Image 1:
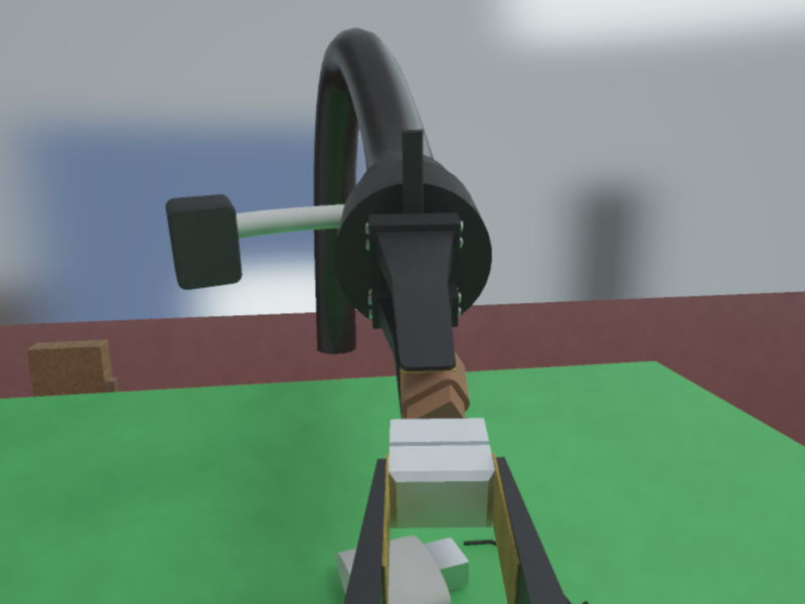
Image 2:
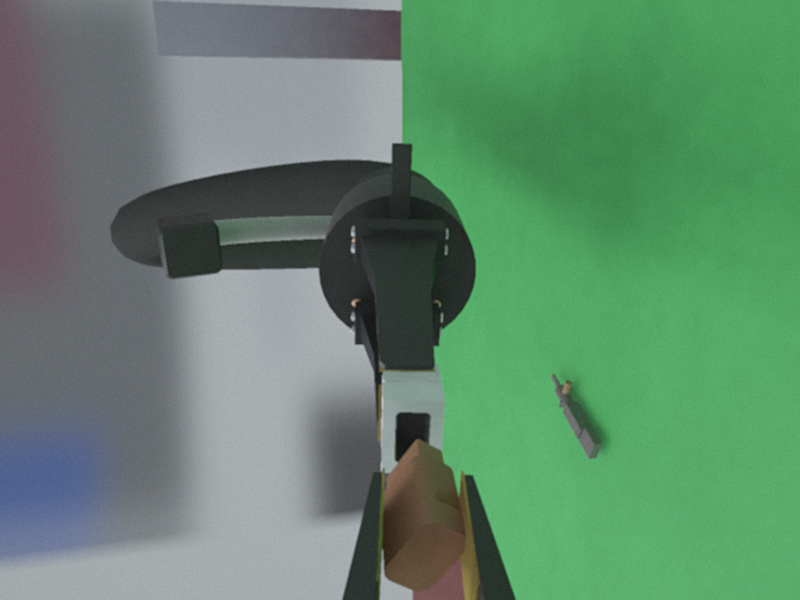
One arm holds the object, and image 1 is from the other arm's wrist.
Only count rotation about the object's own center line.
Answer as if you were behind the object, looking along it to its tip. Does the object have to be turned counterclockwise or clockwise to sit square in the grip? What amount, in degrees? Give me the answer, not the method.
counterclockwise, 32°

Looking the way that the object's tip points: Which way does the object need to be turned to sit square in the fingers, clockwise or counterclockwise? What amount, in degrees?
counterclockwise, 32°

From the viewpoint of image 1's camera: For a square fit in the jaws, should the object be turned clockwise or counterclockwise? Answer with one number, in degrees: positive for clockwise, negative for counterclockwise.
32
